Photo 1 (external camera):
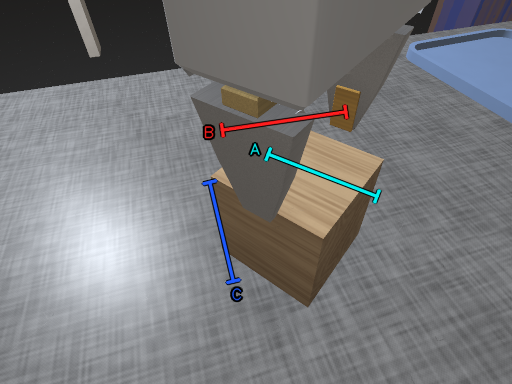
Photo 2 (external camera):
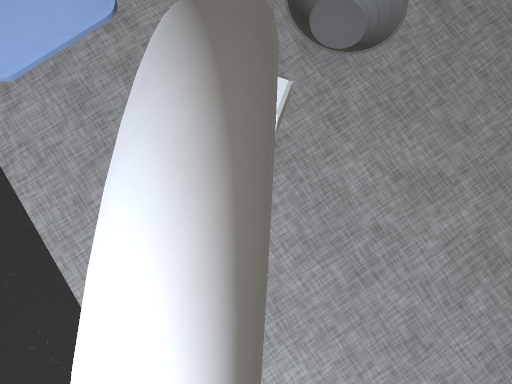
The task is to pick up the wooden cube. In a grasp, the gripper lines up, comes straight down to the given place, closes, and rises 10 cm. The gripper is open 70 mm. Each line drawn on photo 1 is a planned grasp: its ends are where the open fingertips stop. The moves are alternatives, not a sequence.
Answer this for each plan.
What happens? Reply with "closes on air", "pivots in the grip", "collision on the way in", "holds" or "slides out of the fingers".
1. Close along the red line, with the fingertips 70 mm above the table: closes on air
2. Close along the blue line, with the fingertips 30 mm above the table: slides out of the fingers
